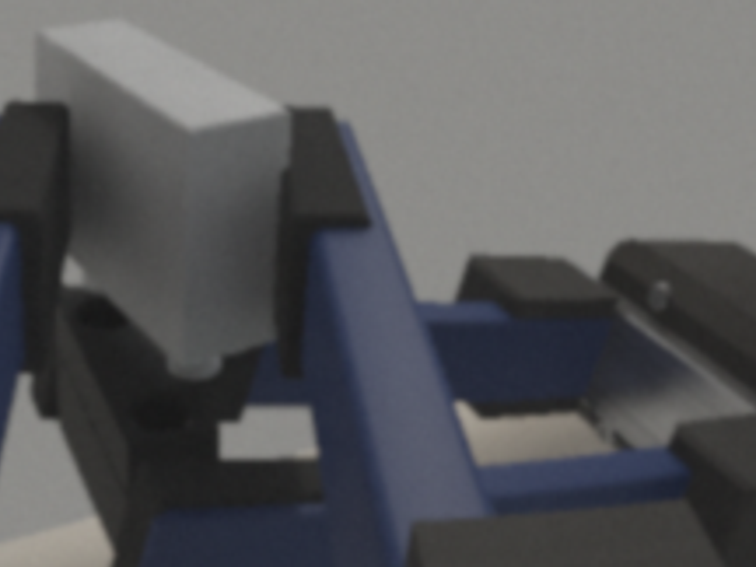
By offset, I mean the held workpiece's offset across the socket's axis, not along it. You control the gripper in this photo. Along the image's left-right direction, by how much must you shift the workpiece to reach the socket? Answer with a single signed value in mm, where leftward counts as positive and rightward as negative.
+2.1 mm

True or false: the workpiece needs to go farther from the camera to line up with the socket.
False

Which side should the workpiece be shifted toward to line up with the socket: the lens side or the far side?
the lens side

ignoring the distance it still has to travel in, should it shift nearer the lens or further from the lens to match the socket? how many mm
nearer the lens, 5.6 mm

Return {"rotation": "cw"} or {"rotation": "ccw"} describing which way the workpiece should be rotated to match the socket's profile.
{"rotation": "cw"}

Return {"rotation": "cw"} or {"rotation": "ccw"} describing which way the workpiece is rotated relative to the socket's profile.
{"rotation": "ccw"}

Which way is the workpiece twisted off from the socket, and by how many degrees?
Counterclockwise, 11°

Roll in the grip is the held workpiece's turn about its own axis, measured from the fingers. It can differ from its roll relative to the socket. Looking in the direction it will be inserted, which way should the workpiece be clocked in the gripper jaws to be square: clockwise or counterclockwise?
Clockwise

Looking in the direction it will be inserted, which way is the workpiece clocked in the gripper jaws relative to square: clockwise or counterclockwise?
Counterclockwise
